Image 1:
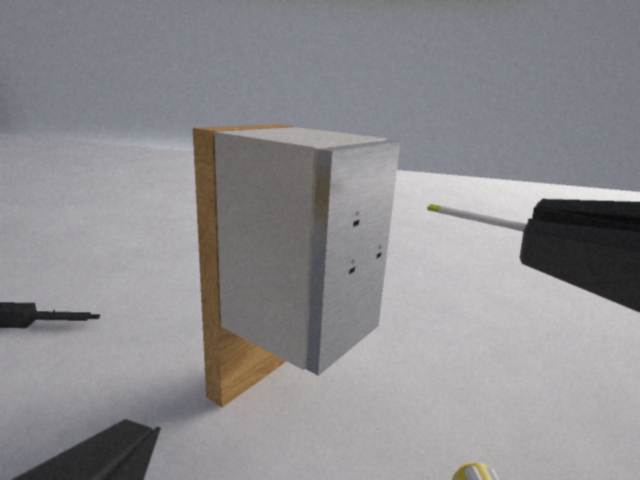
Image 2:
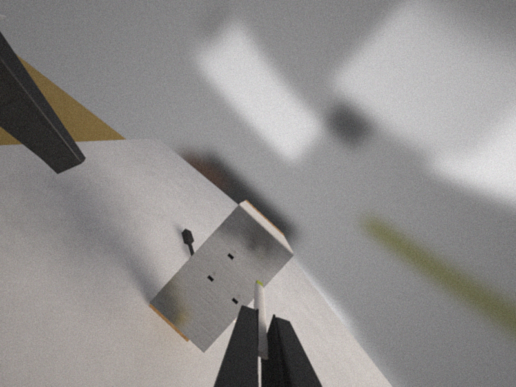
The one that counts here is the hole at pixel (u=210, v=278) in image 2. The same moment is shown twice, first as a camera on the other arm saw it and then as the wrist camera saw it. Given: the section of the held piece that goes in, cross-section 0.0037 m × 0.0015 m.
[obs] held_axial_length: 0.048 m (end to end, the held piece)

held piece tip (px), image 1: (428, 206)
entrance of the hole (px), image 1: (352, 270)
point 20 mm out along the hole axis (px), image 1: (397, 285)
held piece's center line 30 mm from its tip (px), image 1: (510, 224)
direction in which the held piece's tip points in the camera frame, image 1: [-0.82, -0.25, 0.52]
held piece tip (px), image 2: (259, 282)
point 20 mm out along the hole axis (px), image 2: (201, 293)
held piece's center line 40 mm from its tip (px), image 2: (260, 335)
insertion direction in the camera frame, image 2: [0.01, 0.00, 1.00]
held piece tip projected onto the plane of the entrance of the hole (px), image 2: (259, 268)
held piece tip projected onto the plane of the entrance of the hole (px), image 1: (382, 197)
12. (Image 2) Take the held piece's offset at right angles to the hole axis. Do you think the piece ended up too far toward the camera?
Yes
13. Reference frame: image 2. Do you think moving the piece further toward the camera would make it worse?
Yes
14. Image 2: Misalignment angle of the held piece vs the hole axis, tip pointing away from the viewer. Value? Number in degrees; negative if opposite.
-1.3
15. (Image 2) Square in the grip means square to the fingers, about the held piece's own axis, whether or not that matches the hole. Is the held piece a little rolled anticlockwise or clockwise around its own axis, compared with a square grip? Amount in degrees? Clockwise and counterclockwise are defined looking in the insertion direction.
Can't tell exactly from this view: somewhere between 42.0° clockwise and 6.0° clockwise. A closer look or another angle would help.
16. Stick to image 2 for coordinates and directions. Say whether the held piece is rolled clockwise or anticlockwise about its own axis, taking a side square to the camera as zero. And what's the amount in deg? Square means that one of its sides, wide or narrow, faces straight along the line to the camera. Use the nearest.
Hard to tell from this view: somewhere between 42.0° clockwise and 0.0°. A closer look or another angle would help.
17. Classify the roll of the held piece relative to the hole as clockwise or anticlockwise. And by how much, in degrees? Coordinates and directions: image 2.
Unclear from this view: somewhere between 5.0° clockwise and 31.0° anticlockwise. A closer look or another angle would help.
